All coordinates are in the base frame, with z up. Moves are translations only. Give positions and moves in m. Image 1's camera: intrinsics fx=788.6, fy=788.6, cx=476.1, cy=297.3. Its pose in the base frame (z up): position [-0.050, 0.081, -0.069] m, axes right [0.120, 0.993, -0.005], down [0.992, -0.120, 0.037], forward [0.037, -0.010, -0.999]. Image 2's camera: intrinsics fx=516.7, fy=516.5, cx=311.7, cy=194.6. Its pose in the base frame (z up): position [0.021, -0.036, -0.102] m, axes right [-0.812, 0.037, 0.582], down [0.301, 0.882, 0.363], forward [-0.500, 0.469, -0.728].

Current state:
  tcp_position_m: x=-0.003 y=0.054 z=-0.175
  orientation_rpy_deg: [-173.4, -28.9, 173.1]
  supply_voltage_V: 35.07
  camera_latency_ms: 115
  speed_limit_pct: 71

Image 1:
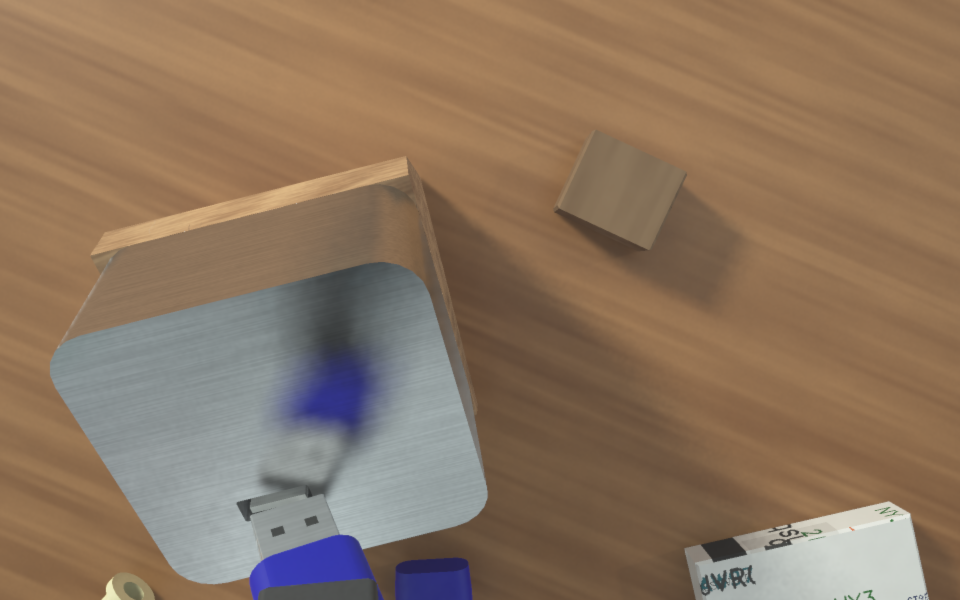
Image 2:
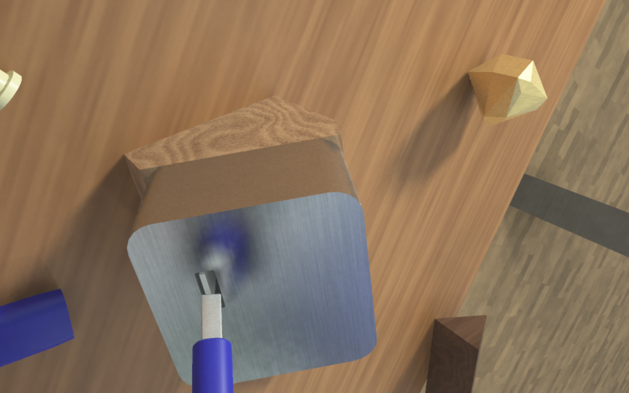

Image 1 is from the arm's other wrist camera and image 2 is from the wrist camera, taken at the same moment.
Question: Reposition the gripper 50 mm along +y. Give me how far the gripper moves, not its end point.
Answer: x=0.000 y=0.050 z=0.000
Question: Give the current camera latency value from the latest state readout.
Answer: 115 ms
